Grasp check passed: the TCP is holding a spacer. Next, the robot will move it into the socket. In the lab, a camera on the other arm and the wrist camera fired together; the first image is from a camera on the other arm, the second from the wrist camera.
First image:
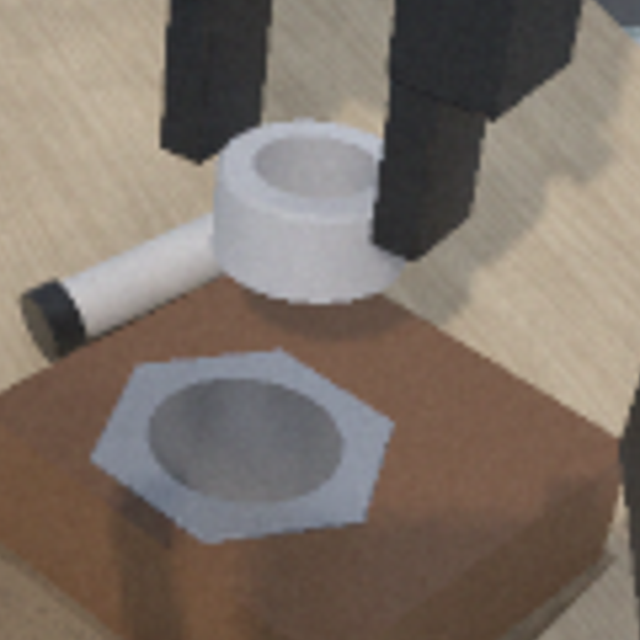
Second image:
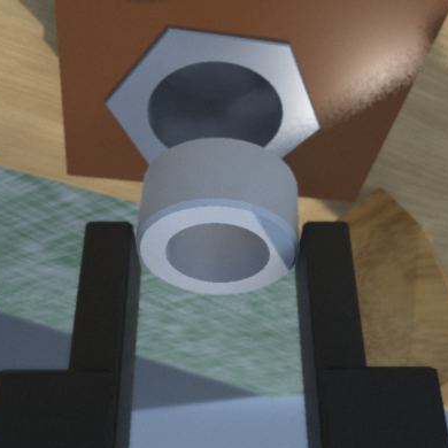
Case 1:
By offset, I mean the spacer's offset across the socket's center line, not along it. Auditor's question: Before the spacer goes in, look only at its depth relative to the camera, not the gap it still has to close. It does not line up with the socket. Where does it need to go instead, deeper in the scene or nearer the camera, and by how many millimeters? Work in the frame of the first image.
Nearer the camera, 10 mm

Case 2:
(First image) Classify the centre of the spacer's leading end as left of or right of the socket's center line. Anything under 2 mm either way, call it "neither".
right

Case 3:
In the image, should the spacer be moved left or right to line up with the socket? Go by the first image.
Left

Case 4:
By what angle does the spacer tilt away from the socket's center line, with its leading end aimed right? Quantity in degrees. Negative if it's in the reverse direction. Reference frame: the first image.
2

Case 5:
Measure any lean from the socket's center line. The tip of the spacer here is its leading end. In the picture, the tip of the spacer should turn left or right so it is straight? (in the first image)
left
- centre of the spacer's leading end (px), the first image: (309, 248)
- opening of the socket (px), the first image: (245, 438)
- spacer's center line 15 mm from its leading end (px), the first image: (316, 174)
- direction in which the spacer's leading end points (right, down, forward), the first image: [-0.08, 0.78, 0.63]
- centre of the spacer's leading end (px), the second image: (220, 192)
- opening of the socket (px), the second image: (215, 116)
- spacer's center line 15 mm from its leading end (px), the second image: (217, 248)
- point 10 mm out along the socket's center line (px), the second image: (215, 143)
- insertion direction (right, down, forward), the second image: [-0.02, -0.84, 0.54]
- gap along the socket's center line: 36 mm
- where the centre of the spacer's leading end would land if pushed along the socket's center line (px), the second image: (219, 81)
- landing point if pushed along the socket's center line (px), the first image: (287, 410)
